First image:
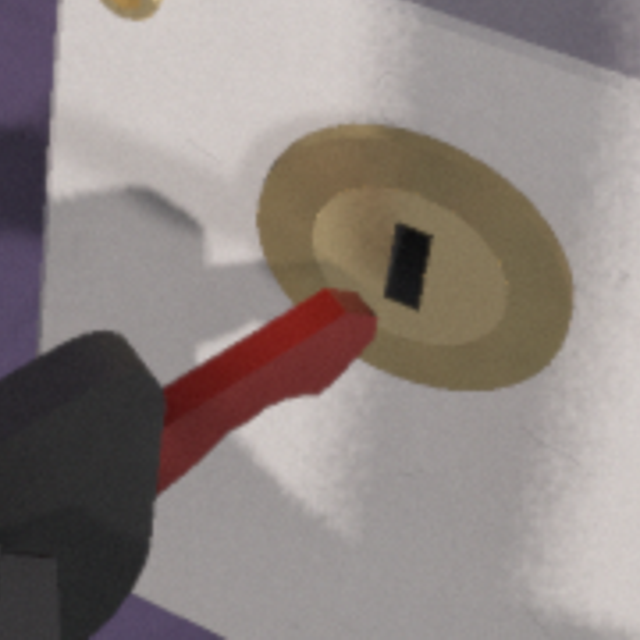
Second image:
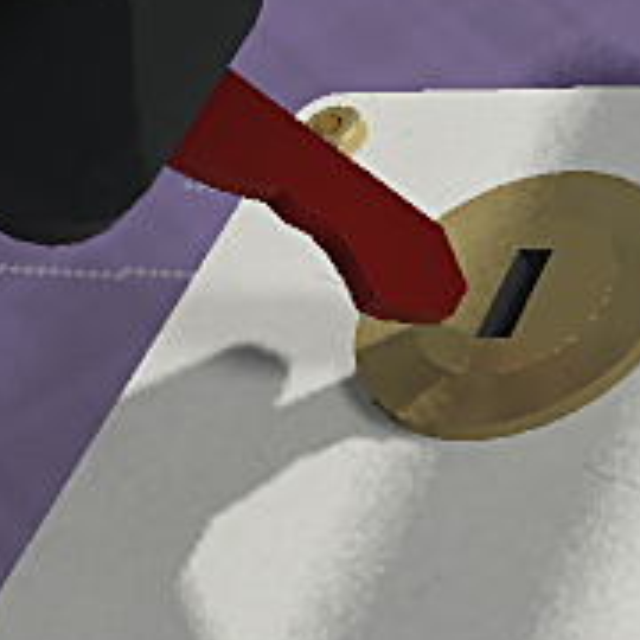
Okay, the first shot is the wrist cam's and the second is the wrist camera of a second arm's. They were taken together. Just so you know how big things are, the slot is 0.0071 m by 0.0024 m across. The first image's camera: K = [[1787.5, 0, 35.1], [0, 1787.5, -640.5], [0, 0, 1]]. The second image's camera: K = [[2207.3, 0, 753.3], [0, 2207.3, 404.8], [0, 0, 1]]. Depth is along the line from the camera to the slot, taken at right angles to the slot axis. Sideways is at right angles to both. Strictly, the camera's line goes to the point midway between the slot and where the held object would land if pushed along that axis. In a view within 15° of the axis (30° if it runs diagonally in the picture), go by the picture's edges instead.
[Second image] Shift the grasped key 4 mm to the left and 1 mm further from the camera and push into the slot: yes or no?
No. That move goes the wrong way. Tilt the grasped key's rear end 23° to the right and 23° nearer to the camera, pivoting on its tip. Move the grasped key 4 mm to the right and 1 mm further from the camera. Then push it straight in.
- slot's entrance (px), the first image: (407, 266)
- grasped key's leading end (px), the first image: (365, 314)
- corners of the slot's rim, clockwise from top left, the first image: (396, 220), (433, 234), (419, 311), (382, 296)
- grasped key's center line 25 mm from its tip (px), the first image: (46, 516)
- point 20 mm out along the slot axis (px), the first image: (321, 544)
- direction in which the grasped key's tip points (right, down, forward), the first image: [0.84, -0.20, 0.51]
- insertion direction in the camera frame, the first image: [0.42, -0.35, 0.84]
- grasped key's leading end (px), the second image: (452, 306)
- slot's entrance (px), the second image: (514, 293)
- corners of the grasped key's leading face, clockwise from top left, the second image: (450, 299), (468, 287), (455, 313), (436, 326)
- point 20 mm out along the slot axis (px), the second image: (369, 36)
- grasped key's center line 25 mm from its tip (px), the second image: (84, 38)
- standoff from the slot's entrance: 2 mm
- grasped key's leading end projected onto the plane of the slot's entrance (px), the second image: (467, 331)
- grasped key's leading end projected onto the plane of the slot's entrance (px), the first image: (374, 288)

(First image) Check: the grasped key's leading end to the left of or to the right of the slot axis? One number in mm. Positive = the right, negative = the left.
-2

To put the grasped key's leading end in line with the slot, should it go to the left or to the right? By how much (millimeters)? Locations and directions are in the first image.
right, 2 mm
